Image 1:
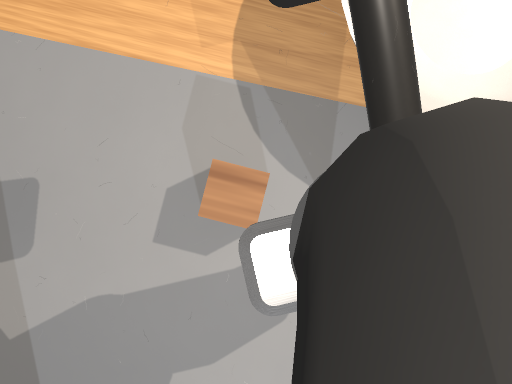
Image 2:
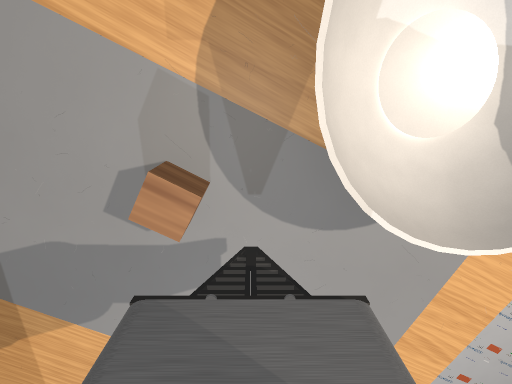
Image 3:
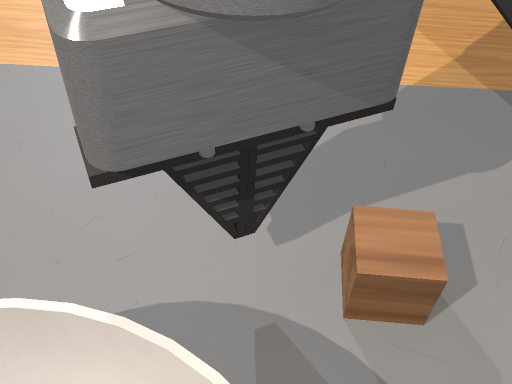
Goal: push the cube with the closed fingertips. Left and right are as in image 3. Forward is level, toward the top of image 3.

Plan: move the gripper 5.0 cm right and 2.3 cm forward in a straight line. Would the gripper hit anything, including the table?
No.
